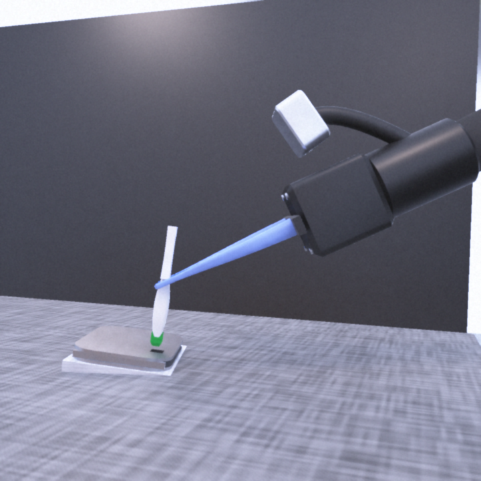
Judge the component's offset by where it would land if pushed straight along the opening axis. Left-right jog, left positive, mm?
-1.6 mm
